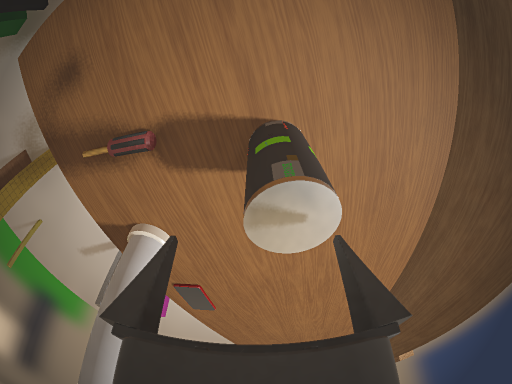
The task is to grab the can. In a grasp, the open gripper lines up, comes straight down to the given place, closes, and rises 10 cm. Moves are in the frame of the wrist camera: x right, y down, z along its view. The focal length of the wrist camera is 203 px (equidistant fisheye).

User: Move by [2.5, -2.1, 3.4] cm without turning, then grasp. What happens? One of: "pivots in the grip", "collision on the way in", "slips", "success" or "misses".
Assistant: success

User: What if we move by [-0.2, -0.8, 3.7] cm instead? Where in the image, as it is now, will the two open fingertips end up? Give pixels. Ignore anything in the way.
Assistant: [191, 217] and [314, 217]

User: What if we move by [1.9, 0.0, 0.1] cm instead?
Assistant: [207, 239] and [360, 235]
